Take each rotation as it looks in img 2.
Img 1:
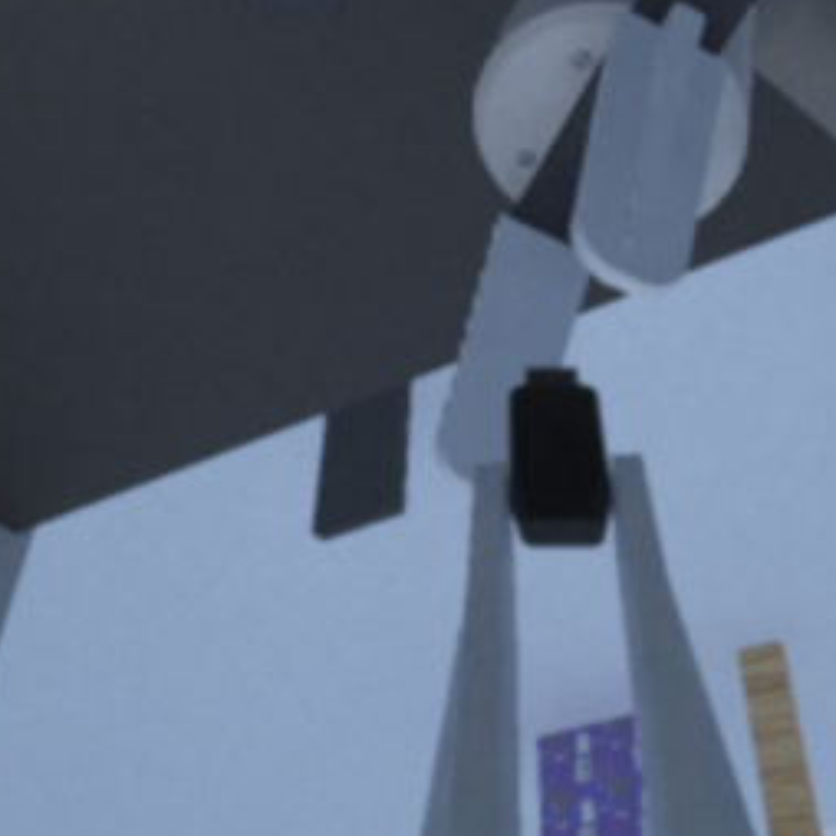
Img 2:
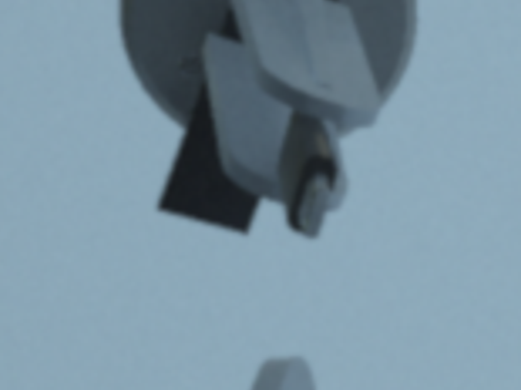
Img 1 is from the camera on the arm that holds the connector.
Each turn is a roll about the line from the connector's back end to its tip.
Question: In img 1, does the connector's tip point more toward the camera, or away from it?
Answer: away
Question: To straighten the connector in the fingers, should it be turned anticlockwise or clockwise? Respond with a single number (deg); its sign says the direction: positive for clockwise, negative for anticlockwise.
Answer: 5
